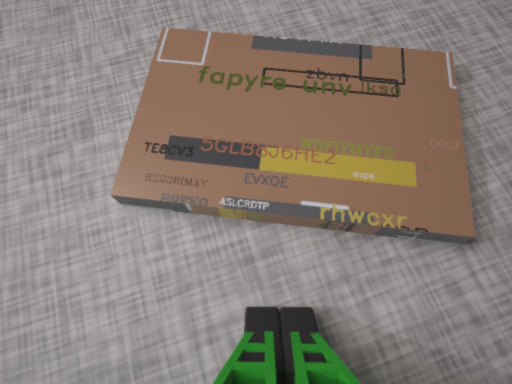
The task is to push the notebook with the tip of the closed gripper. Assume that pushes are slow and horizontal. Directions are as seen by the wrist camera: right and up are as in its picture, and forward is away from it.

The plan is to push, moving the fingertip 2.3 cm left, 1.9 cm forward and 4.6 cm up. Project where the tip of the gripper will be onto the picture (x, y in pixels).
[217, 178]

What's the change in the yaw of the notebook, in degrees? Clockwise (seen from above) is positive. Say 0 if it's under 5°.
13
